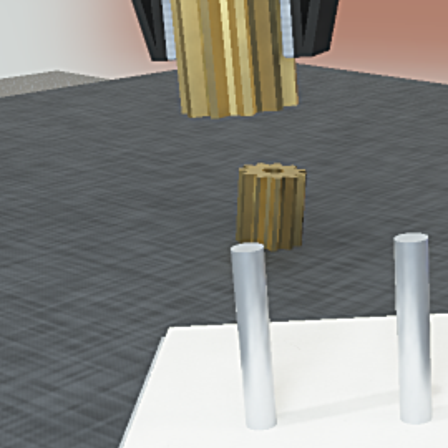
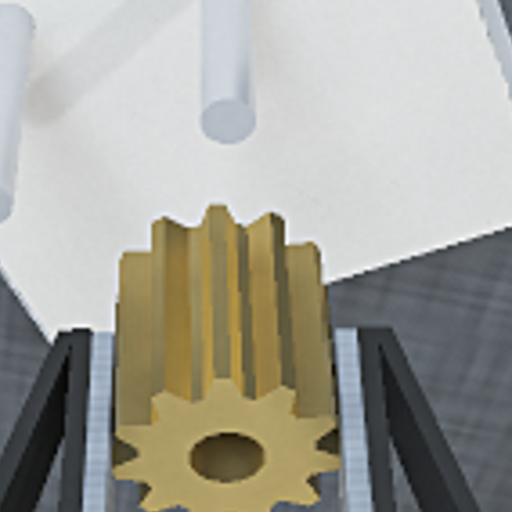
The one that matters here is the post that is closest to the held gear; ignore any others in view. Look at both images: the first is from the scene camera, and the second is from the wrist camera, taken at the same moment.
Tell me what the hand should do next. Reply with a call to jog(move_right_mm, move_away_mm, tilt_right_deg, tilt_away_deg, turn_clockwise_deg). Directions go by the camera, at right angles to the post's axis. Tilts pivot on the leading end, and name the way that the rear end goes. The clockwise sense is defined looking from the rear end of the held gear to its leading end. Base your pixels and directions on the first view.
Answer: jog(-0.8, 0.4, 0, -1, 0)
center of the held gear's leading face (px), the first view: [240, 107]
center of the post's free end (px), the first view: [247, 247]
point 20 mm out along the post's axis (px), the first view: [238, 142]
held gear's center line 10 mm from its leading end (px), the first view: [235, 50]
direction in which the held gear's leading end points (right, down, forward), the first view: [0.11, 0.93, 0.36]
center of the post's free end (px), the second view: [228, 122]
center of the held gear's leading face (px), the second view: [221, 283]
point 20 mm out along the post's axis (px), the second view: [229, 241]
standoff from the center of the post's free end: 26.4 mm
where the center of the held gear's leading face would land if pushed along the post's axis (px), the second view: [219, 122]
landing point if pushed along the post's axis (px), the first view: [251, 247]
